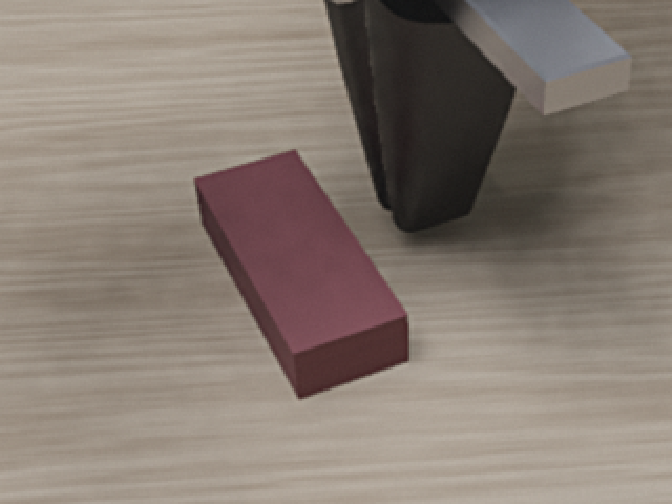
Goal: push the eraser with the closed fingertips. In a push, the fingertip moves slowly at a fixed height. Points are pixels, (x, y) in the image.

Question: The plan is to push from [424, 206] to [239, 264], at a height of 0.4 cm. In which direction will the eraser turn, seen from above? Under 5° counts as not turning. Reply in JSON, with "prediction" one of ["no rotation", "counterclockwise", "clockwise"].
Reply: {"prediction": "counterclockwise"}
